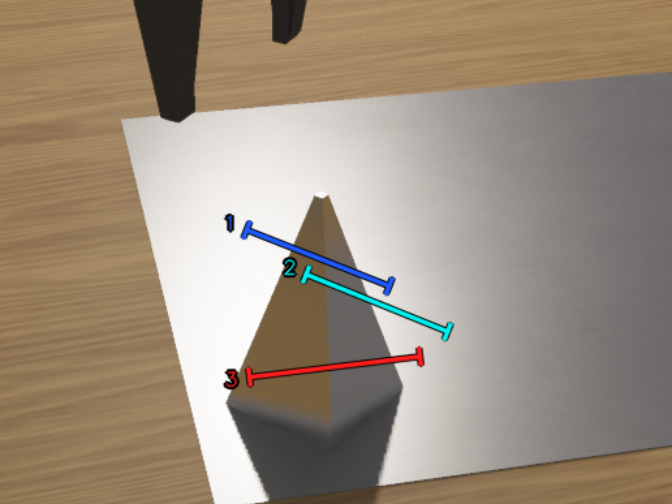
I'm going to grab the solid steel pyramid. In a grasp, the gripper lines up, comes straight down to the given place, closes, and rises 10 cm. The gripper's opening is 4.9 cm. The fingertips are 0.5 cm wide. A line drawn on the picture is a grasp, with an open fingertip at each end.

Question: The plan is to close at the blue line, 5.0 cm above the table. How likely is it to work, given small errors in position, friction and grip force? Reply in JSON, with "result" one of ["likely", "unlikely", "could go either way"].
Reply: {"result": "likely"}
